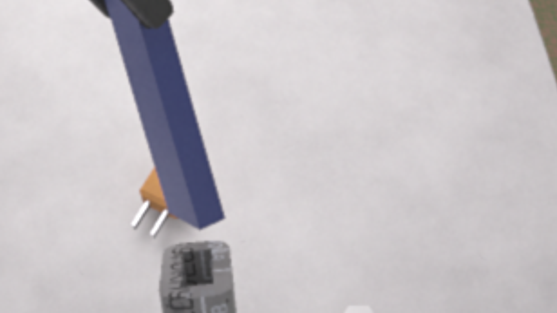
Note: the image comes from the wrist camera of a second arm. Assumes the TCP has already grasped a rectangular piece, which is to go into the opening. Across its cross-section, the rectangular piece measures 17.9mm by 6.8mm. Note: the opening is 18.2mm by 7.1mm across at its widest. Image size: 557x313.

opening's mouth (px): (197, 267)
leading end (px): (196, 215)
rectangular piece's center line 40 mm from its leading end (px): (148, 53)
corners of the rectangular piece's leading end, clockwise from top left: (168, 212), (192, 202), (225, 218), (200, 230)
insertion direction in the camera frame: [0.10, 0.97, 0.22]
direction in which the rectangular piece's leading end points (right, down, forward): [0.26, 0.94, 0.21]
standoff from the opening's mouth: 9.7 mm
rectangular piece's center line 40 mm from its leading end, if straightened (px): (176, 48)
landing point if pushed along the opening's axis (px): (200, 252)
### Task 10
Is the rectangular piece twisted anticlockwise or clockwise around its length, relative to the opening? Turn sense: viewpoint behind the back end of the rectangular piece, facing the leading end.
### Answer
anticlockwise
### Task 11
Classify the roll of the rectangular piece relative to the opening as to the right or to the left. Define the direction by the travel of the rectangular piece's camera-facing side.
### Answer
right
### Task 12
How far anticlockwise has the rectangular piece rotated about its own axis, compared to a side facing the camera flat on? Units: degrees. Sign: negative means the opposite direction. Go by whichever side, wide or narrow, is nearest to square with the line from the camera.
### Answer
20
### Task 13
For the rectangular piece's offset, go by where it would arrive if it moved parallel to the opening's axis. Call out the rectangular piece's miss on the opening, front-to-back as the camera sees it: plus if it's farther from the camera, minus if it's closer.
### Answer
+7.6 mm
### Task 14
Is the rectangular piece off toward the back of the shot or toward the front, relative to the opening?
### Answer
Toward the back
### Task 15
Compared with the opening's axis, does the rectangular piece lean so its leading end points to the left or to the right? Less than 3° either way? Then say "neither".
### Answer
right
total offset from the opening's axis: 7.7 mm
